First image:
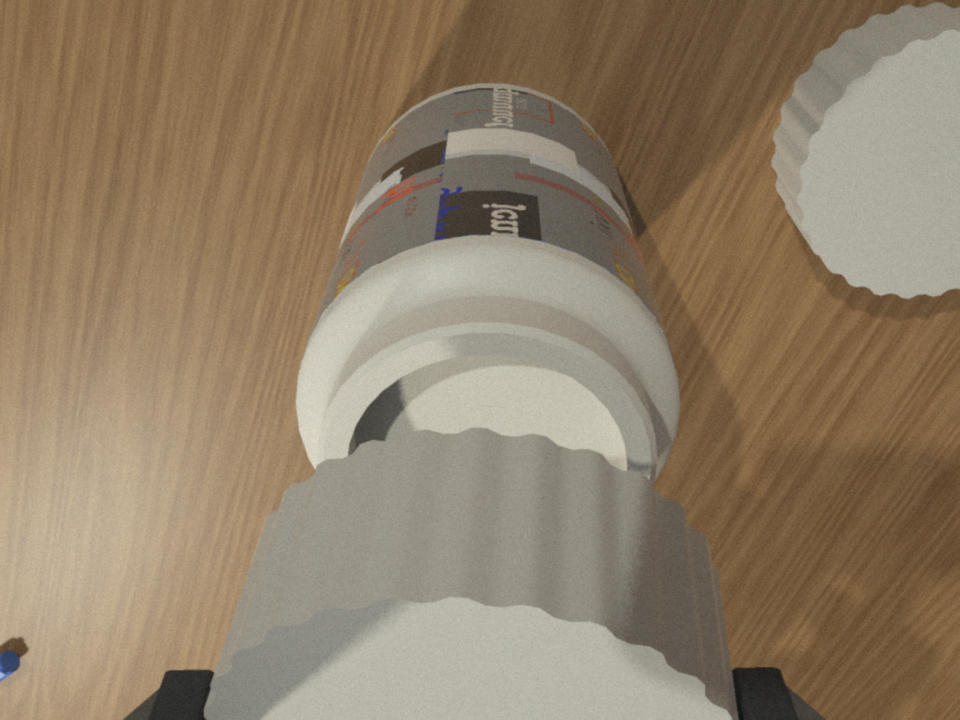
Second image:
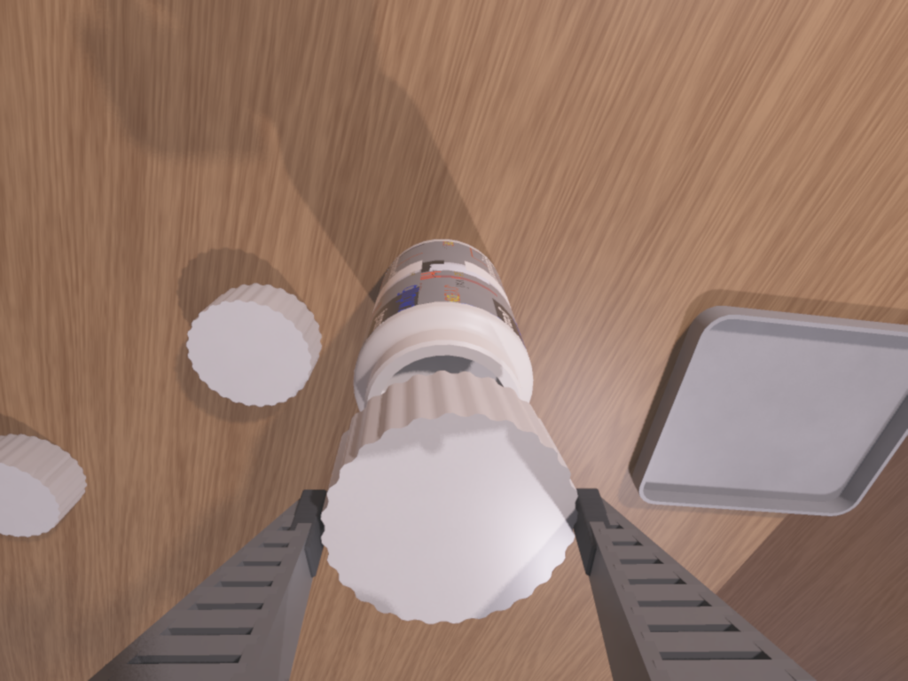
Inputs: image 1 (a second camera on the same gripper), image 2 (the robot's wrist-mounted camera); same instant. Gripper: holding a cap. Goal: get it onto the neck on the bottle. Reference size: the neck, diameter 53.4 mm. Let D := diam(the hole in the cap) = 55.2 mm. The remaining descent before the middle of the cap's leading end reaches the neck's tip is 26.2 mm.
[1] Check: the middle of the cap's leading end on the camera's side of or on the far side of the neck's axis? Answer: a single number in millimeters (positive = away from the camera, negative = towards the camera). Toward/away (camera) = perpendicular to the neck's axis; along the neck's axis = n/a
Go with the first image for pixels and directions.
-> -0.7
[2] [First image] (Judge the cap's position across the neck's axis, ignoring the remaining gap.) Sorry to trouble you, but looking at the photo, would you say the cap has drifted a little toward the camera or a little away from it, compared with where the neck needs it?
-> toward
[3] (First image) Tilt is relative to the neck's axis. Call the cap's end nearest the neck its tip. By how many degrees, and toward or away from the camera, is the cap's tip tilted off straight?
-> 8 degrees, toward the camera.
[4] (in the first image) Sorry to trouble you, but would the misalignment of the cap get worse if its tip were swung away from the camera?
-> No
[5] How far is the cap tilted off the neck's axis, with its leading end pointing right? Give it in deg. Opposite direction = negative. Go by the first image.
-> 4
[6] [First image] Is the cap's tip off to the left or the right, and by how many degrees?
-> The right, 4°
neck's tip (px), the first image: (486, 473)
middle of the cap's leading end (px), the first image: (485, 594)
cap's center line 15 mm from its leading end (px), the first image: (475, 696)
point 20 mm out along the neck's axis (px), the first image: (485, 564)
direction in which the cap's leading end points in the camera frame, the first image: [0.08, -0.63, 0.77]
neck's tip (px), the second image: (444, 412)
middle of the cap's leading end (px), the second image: (445, 469)
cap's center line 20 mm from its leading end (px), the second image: (451, 518)
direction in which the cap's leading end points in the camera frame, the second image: [-0.10, -0.33, 0.94]
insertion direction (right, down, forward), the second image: [-0.03, -0.45, 0.89]
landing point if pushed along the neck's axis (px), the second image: (444, 414)
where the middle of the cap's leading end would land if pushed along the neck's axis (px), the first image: (486, 470)
